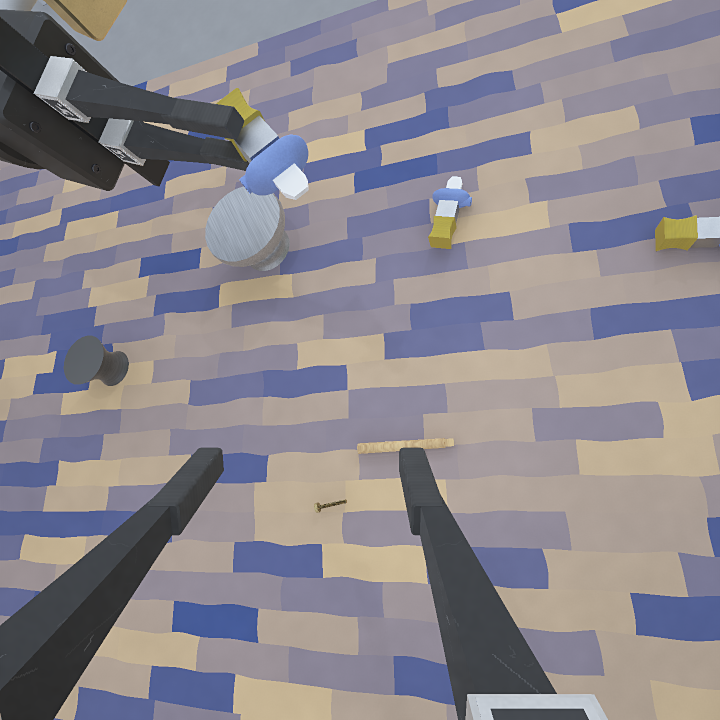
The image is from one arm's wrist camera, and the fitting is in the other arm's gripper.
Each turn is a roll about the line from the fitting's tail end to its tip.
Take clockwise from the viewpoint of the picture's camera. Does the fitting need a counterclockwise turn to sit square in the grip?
yes

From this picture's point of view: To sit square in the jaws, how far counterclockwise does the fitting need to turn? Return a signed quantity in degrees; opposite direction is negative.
+8

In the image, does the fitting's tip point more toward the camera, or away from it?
toward

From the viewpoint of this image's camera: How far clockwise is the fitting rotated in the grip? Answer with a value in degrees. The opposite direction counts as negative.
+8
